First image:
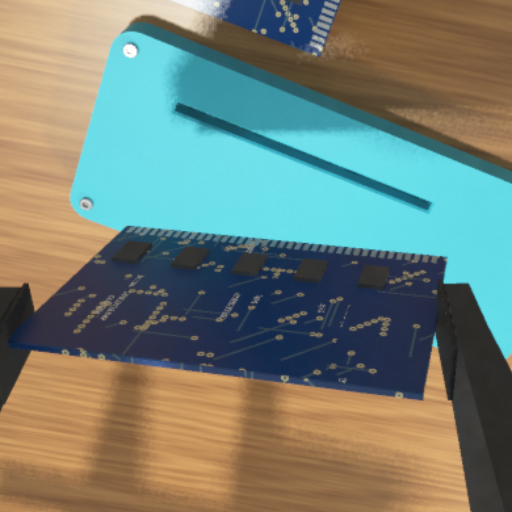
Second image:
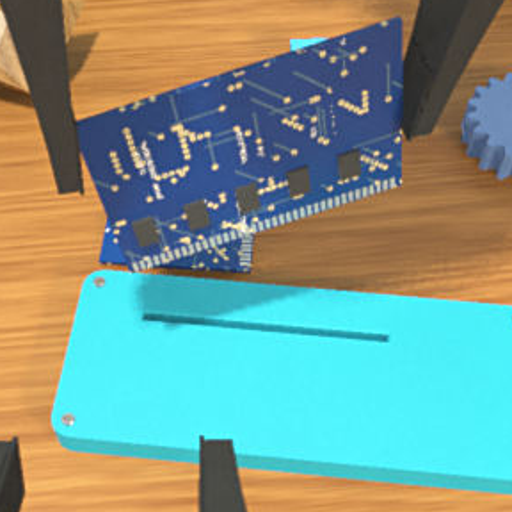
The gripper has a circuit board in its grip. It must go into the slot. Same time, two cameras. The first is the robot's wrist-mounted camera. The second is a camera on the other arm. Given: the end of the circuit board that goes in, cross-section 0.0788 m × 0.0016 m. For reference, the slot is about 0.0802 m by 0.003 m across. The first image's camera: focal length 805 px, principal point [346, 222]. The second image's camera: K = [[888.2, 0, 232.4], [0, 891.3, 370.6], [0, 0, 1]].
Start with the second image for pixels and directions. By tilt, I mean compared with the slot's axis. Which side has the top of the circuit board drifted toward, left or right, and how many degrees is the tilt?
Left, 9°

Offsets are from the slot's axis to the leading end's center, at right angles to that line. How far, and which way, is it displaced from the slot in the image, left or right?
1.2 mm left

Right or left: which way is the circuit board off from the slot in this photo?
It's off to the left.

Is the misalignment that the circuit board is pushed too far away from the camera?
No

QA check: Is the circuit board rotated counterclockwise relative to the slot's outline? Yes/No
Yes
